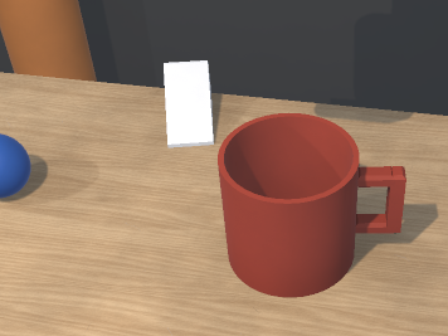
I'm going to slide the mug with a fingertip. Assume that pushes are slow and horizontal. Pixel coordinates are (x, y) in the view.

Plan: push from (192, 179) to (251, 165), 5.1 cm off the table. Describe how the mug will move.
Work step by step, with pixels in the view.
In the view, it goes mostly right.
The center of mass is at (299, 213). Projected to the push's height, it's at (299, 189).
The push's line passes above the center of mass.
Pushing right, above the center of mass, turns it clockwise.
Answer: It slides, and turns clockwise by about 20° (seen from above).
